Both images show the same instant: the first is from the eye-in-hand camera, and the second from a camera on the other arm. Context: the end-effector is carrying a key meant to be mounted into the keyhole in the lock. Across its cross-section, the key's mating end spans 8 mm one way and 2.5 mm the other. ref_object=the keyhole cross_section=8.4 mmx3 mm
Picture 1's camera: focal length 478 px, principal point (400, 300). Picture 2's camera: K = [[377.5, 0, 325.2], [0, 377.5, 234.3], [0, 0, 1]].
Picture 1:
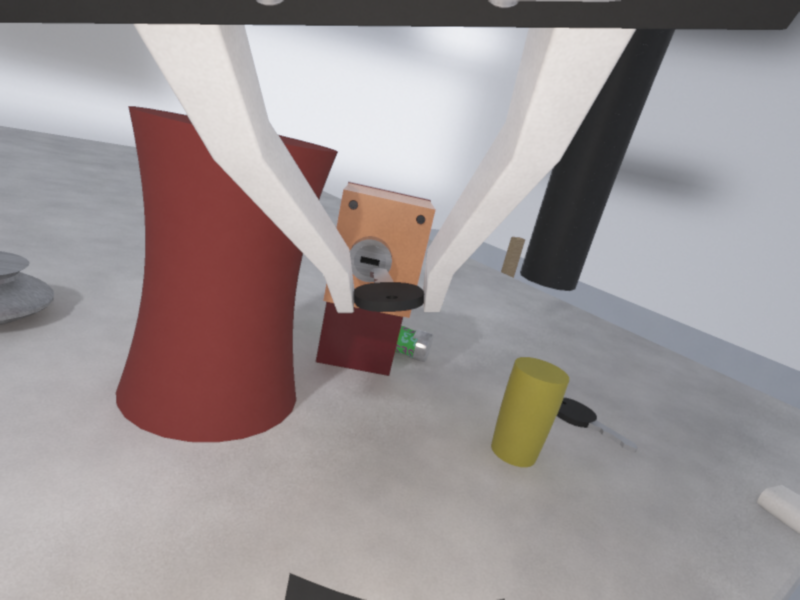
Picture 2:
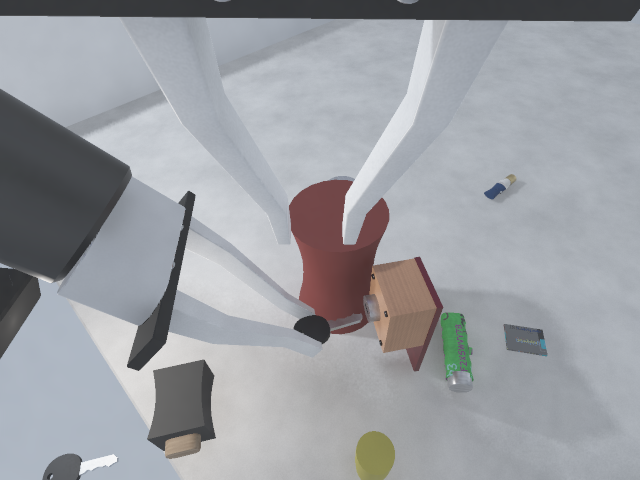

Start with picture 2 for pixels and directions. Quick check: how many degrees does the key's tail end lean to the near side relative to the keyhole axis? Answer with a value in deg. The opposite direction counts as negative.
6

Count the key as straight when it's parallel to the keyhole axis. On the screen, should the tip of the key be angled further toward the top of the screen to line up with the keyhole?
No

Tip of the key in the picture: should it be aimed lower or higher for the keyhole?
lower

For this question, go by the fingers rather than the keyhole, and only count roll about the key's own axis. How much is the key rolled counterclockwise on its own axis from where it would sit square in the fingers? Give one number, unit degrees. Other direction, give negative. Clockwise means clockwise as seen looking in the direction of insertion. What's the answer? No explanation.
0

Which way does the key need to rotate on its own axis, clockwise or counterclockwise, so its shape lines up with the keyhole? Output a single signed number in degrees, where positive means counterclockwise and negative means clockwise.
-12

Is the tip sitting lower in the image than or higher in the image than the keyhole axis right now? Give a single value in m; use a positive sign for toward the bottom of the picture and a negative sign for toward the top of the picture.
0.004

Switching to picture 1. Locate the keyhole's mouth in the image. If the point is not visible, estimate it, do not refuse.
(369, 261)

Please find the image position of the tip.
(376, 270)

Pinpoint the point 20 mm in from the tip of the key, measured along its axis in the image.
(382, 283)

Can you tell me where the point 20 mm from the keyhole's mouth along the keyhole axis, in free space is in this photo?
(368, 273)

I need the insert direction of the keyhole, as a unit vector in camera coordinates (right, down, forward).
[-0.02, -0.32, 0.95]

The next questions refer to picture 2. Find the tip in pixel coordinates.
(361, 316)

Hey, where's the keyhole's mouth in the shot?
(366, 309)

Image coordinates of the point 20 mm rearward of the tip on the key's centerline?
(335, 323)

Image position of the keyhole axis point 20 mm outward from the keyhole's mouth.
(339, 314)

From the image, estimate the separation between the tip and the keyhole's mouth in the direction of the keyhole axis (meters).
0.004

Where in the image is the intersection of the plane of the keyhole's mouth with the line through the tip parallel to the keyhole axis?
(367, 314)

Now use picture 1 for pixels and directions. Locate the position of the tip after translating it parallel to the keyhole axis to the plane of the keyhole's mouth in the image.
(376, 268)
